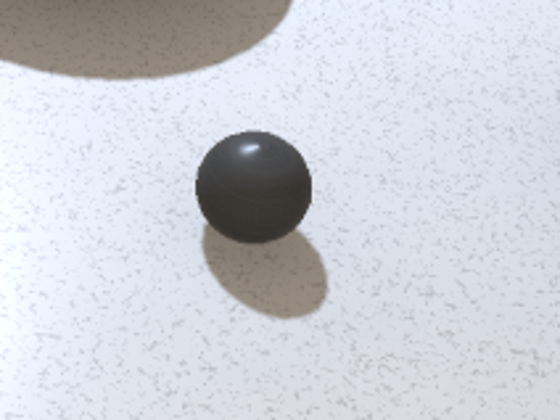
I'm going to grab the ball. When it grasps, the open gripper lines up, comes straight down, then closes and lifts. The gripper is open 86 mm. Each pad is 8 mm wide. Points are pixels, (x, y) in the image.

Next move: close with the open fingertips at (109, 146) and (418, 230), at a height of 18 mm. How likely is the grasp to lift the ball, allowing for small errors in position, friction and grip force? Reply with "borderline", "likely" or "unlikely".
likely
